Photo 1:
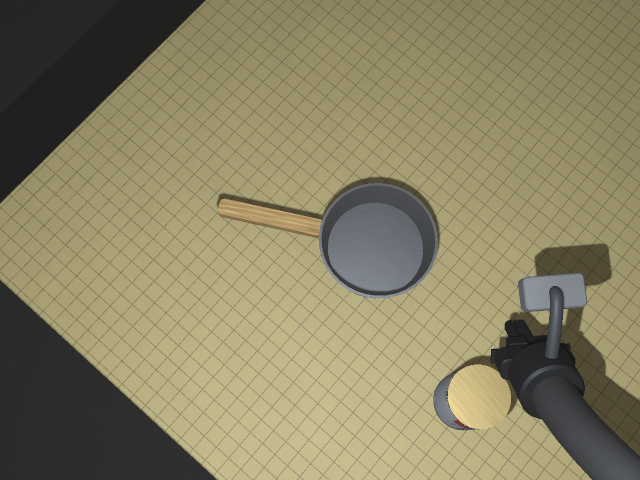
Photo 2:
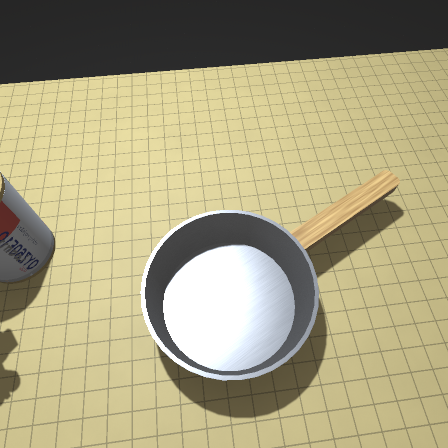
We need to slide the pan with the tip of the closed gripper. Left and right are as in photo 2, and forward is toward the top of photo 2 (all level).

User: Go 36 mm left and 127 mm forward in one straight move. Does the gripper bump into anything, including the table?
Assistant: Yes.
